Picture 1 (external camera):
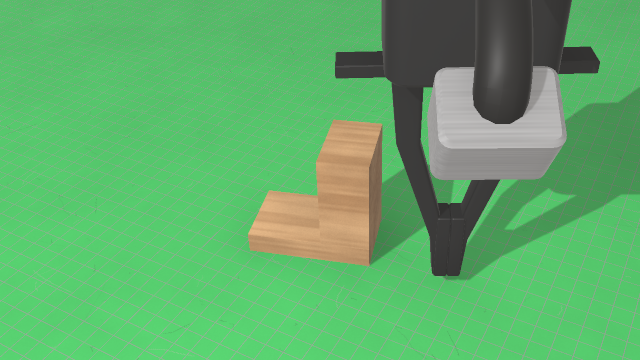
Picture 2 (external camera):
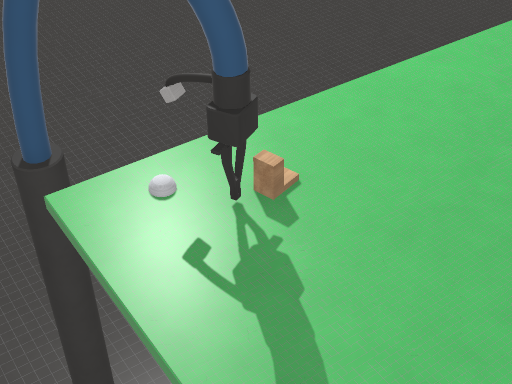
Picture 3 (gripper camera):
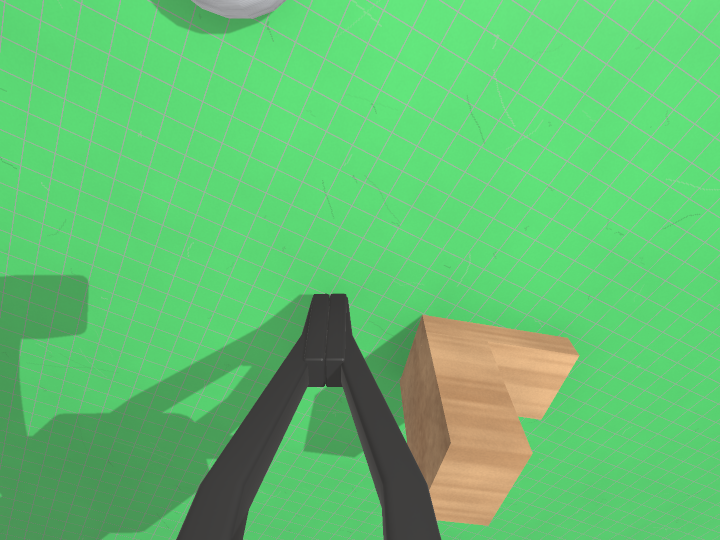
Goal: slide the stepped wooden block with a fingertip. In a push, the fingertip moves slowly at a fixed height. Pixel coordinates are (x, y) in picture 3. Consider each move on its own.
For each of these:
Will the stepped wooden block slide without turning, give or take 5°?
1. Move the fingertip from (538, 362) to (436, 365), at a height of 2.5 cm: No.
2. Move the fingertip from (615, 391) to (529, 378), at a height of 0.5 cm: Yes.
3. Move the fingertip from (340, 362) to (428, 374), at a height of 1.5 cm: Yes.
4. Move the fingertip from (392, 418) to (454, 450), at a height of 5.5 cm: Yes.
